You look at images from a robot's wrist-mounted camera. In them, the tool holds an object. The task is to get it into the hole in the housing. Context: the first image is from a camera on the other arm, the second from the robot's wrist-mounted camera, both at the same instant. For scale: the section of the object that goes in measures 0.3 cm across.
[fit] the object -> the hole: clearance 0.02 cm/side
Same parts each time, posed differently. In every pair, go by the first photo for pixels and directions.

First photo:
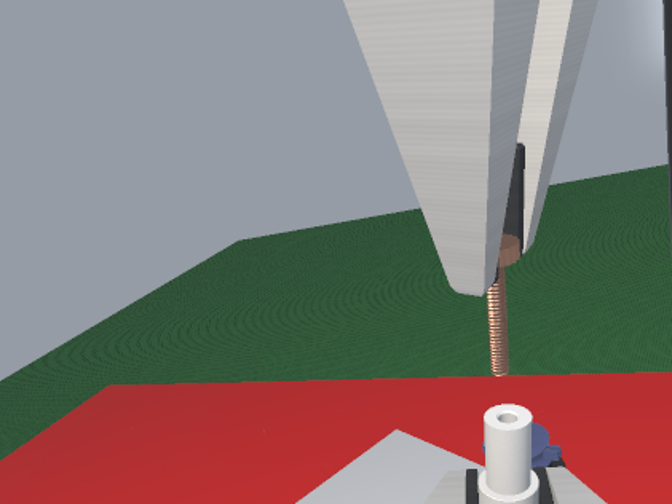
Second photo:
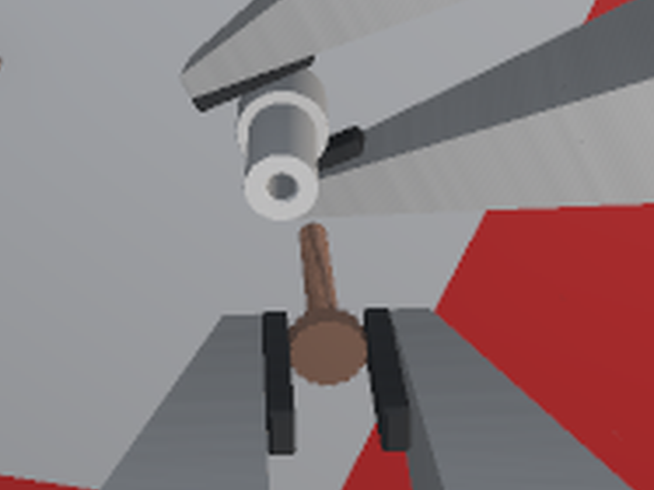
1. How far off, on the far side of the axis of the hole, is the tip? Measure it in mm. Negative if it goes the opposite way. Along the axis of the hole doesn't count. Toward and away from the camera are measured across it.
-3

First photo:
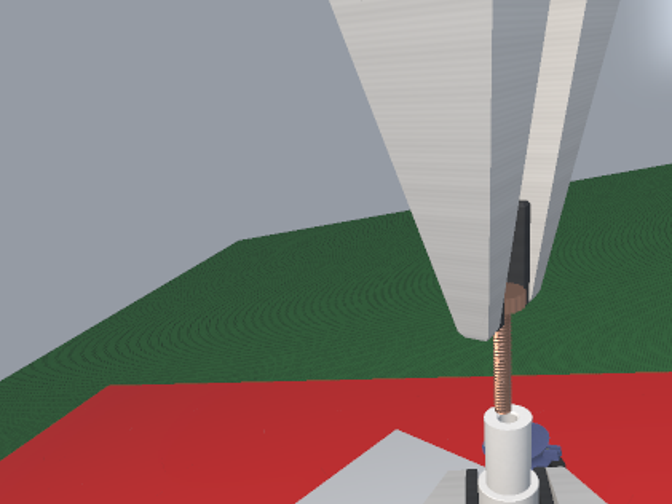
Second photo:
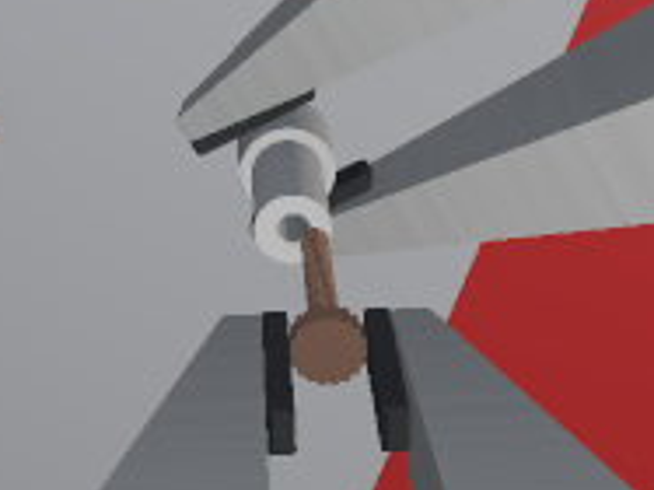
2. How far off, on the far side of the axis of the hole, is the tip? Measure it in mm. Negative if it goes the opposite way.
-2

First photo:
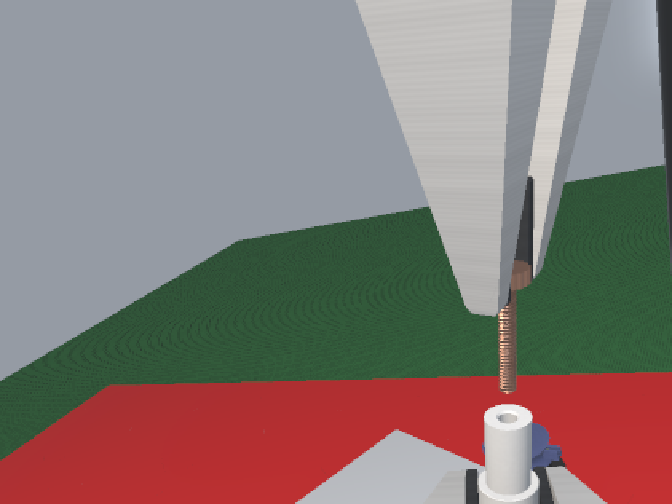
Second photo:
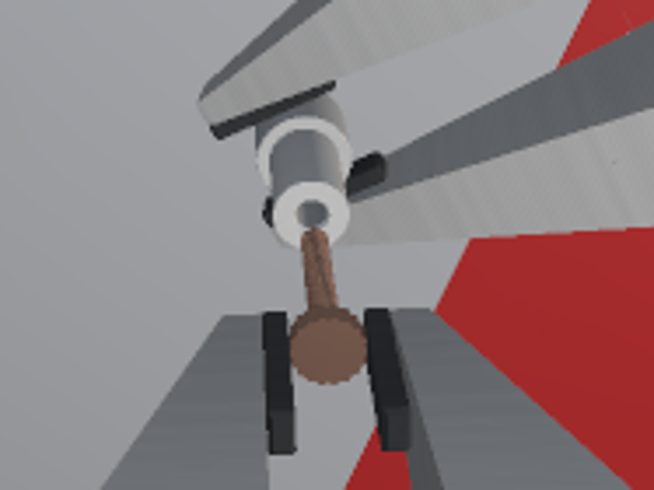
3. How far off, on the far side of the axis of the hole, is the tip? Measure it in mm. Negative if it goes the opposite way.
0
